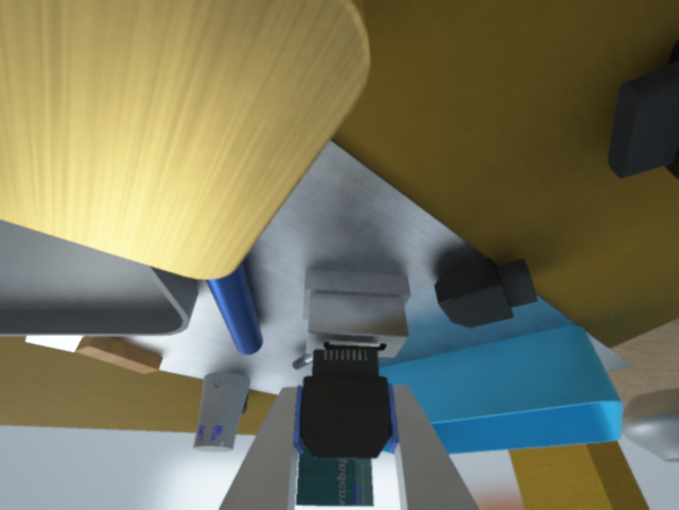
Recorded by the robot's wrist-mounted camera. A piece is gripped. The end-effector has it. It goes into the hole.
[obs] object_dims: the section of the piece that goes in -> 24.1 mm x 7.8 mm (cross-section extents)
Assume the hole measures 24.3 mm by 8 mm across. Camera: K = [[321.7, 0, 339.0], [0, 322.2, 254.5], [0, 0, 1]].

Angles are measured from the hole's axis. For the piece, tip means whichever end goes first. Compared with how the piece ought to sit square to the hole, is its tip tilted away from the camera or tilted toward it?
Toward it
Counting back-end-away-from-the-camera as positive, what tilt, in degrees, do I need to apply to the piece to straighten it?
-5.8 degrees
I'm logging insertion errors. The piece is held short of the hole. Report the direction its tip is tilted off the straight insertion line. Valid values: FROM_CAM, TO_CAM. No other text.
TO_CAM
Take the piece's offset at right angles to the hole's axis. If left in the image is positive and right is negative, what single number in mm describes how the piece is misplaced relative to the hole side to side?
+4 mm
